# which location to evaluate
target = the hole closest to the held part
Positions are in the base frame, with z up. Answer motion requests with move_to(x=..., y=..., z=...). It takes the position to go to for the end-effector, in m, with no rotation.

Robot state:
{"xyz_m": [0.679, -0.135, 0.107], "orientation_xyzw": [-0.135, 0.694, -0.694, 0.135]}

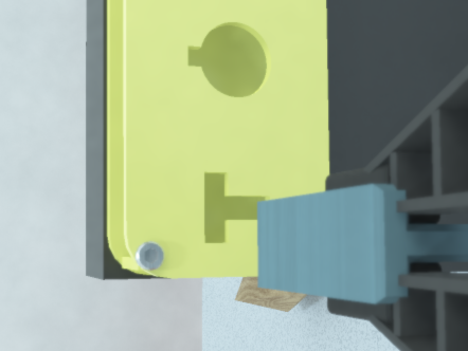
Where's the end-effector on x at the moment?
0.679
